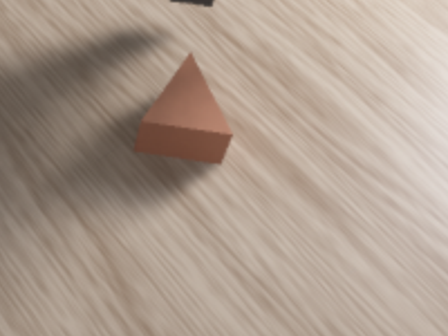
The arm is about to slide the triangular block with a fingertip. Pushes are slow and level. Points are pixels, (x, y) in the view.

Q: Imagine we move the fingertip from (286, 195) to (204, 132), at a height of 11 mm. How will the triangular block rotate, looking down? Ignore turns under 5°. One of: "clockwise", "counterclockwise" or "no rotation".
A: no rotation
